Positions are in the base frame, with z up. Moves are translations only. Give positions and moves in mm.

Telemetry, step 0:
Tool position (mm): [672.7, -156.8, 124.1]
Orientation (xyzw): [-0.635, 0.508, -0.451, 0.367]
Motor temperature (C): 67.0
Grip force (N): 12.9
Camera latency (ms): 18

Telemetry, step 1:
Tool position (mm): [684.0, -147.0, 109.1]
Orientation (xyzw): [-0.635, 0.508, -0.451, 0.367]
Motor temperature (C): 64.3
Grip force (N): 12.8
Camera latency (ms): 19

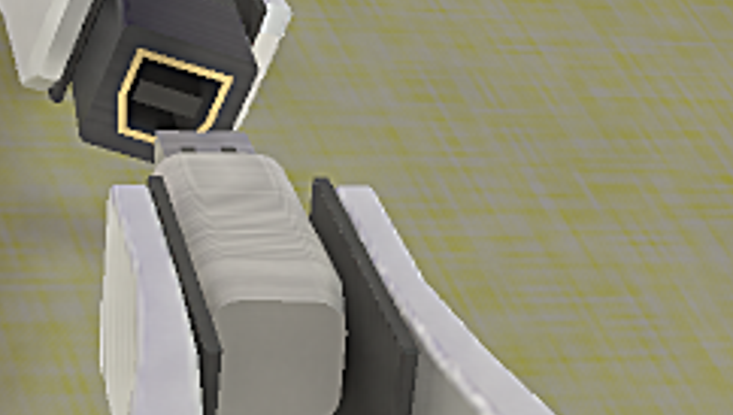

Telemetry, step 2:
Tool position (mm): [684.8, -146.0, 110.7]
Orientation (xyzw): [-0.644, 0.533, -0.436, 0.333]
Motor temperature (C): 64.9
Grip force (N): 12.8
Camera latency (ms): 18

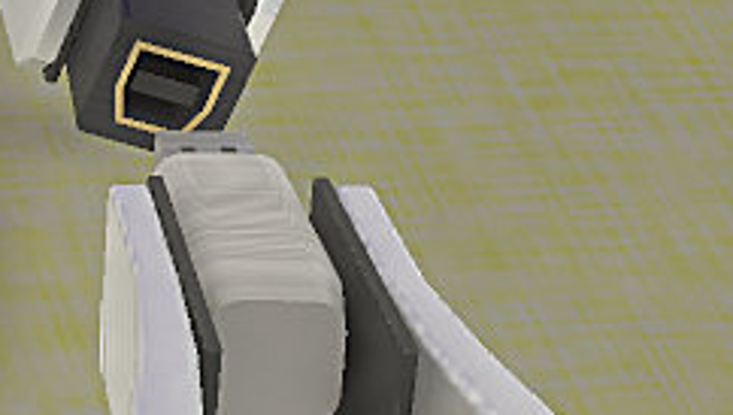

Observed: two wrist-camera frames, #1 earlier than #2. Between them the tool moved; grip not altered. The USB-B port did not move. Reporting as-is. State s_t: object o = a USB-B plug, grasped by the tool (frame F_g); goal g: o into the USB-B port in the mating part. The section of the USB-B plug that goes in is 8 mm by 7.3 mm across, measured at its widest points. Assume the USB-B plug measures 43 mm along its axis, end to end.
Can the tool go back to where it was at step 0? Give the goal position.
[672.7, -156.8, 124.1]
